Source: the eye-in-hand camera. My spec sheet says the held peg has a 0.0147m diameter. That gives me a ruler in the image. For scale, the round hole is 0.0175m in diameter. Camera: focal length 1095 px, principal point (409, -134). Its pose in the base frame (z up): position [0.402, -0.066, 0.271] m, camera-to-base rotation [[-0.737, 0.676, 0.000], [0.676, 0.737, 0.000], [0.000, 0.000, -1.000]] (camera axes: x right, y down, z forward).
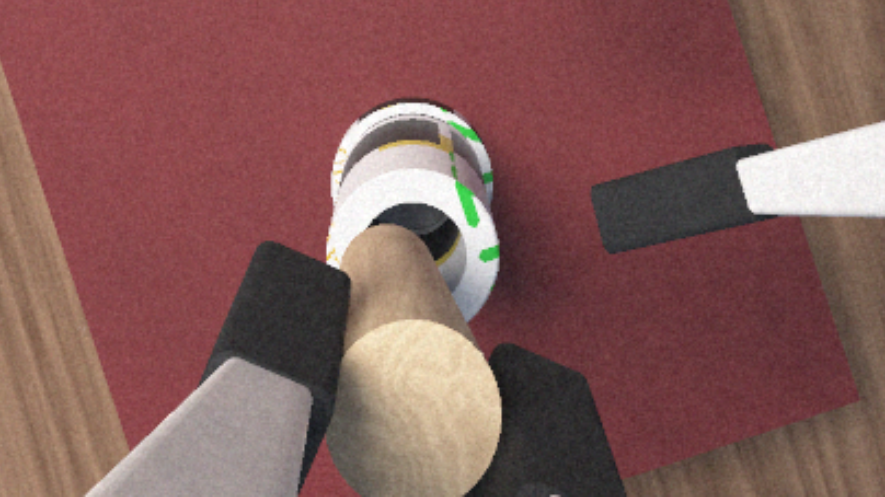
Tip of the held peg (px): (386, 274)
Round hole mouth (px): (412, 256)
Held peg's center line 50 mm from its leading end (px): (398, 340)
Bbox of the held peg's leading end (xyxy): [339, 224, 434, 325]
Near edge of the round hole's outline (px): (414, 202)
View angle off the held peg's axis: 8 degrees
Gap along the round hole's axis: 8.0 mm
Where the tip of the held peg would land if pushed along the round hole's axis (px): (387, 255)
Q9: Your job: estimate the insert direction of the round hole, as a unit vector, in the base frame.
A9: [0.00, 0.00, -1.00]
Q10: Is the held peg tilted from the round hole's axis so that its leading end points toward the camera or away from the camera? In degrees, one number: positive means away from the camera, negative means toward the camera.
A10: 13
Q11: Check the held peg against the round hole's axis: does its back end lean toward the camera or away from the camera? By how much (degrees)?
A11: Toward, 13 degrees
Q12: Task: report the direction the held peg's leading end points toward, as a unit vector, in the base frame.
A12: [0.18, 0.13, -0.97]
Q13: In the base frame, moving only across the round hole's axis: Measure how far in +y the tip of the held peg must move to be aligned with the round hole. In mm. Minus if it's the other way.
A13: 2.8
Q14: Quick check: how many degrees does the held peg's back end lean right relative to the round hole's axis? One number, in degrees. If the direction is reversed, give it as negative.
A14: 2
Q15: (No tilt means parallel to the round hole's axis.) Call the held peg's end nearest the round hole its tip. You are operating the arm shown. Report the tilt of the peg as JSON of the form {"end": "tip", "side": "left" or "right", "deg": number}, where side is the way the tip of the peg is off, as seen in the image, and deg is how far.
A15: {"end": "tip", "side": "left", "deg": 2}
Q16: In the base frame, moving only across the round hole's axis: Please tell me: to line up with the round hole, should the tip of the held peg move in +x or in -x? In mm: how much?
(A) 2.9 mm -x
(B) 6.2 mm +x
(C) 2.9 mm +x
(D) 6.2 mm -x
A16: A
